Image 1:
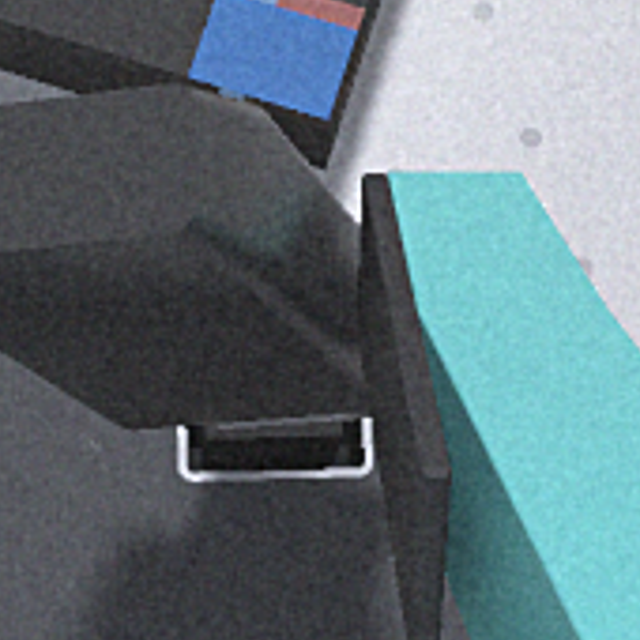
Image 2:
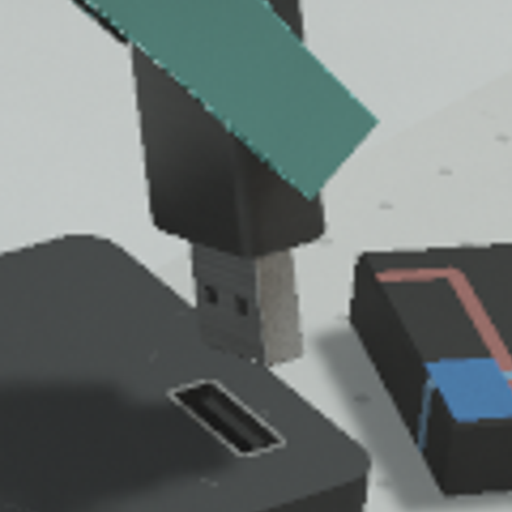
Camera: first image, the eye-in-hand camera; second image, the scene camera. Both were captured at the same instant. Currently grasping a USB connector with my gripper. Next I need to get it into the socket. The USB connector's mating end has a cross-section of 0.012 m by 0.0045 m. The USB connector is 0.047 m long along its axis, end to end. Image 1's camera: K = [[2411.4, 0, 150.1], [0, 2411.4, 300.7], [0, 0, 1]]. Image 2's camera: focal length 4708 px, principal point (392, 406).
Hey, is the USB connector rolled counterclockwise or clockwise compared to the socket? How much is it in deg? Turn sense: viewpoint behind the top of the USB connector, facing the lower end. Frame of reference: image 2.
Clockwise, 2°
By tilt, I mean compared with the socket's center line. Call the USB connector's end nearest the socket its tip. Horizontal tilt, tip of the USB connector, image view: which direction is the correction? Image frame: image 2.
Left
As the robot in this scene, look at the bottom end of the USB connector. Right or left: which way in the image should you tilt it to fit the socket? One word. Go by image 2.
left
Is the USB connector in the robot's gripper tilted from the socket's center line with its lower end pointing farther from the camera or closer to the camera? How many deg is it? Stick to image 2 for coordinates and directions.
Closer, 14°
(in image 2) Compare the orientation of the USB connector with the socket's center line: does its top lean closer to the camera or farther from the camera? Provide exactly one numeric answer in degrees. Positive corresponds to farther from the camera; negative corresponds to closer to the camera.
14
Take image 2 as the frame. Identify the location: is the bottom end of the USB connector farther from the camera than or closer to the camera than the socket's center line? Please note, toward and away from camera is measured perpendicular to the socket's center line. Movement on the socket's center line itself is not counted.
Closer
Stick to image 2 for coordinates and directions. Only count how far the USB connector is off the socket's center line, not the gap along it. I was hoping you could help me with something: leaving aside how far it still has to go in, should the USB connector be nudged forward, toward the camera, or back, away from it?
back
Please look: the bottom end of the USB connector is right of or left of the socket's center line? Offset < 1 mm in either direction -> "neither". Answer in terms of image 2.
Right
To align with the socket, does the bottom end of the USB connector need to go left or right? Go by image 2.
Left
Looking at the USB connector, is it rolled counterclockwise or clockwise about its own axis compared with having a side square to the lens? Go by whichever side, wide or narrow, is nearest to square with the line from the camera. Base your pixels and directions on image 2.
Counterclockwise
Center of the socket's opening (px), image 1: (274, 437)
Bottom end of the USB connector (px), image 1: (304, 390)
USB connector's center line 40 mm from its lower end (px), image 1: (101, 214)
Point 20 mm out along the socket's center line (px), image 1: (290, 357)
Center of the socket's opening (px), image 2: (226, 418)
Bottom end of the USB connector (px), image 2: (252, 350)
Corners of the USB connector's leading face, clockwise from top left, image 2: (199, 344), (237, 332), (305, 356), (267, 368)
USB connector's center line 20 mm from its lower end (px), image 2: (229, 153)
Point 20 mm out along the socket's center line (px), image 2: (245, 245)
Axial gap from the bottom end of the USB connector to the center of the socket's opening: 8.5 mm
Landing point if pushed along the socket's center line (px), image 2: (244, 423)
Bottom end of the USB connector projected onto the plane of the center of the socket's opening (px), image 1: (296, 422)
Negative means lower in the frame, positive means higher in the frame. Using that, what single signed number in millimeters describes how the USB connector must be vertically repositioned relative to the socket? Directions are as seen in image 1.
-1.0 mm
